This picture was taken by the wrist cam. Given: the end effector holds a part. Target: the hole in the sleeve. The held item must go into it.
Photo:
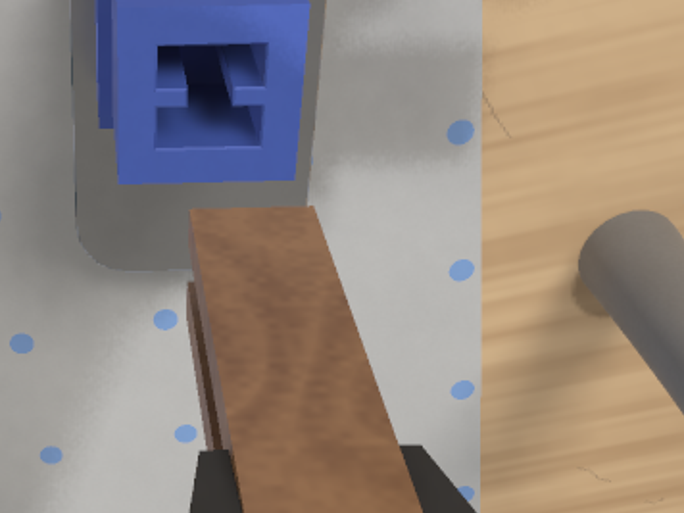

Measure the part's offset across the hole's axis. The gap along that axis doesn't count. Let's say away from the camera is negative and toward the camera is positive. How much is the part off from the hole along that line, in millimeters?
+0.7 mm
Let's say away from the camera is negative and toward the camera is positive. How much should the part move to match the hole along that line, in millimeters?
-0.7 mm
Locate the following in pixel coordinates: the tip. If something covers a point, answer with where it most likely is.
(247, 259)
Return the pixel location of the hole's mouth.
(210, 98)
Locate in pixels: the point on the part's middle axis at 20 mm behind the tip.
(276, 376)
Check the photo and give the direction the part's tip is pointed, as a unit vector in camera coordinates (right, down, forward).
[-0.03, -0.60, 0.80]
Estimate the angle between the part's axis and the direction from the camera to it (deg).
31
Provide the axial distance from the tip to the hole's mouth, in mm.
41.7
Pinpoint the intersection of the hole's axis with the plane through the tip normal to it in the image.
(251, 264)
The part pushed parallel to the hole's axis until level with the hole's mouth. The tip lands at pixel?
(207, 93)
